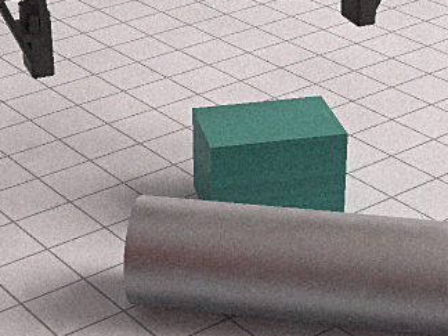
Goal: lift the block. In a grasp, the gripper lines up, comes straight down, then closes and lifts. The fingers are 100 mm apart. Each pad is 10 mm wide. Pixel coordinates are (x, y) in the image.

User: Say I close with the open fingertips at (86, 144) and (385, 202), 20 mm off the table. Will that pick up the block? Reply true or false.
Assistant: false
